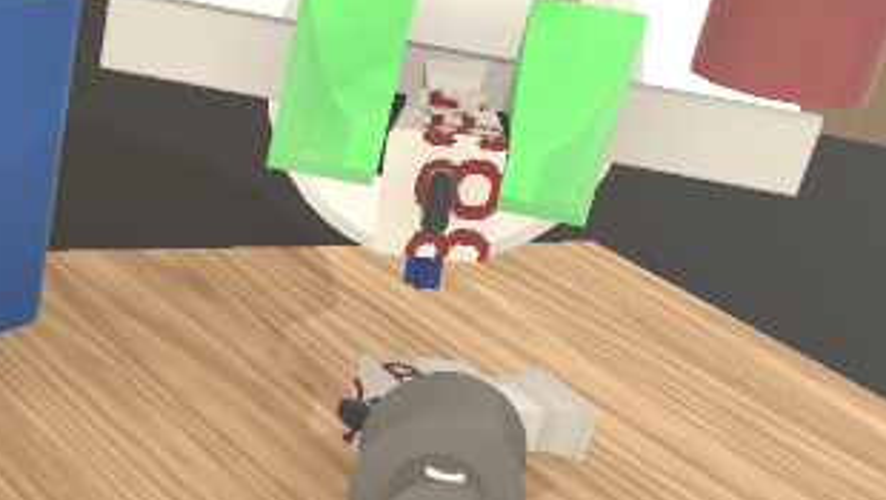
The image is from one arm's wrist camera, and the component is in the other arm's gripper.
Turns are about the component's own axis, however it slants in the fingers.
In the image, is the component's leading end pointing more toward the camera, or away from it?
toward
